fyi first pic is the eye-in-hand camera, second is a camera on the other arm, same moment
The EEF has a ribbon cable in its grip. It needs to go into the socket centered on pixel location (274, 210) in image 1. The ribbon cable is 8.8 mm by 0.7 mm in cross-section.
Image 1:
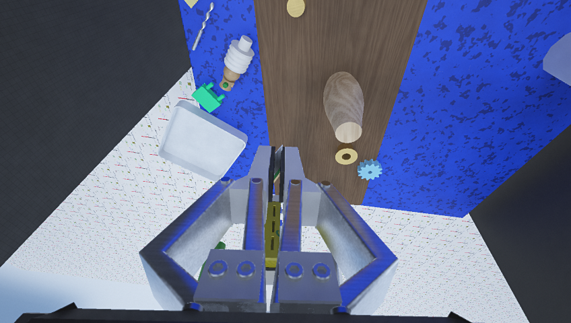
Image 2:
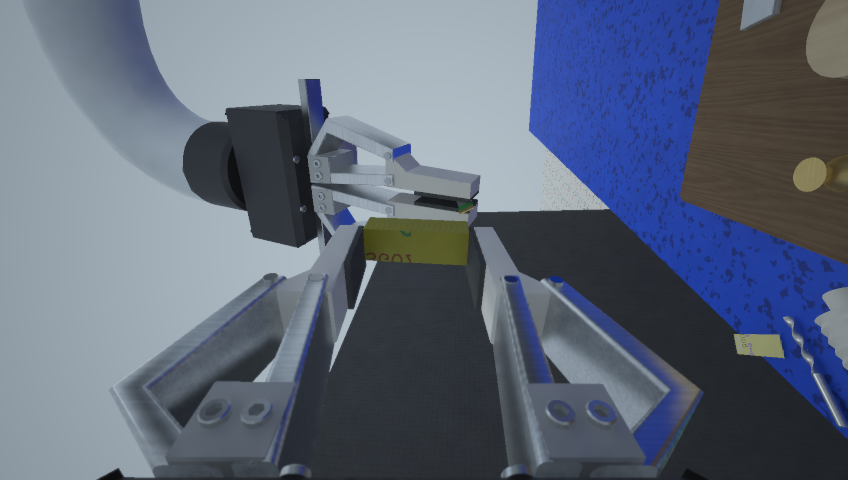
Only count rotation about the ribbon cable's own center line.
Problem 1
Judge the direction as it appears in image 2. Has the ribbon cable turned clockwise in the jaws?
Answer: No
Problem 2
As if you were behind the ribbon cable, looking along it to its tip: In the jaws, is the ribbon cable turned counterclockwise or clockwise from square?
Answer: Clockwise
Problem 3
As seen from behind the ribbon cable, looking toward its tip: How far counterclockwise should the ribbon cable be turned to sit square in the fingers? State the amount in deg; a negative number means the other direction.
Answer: 28.3
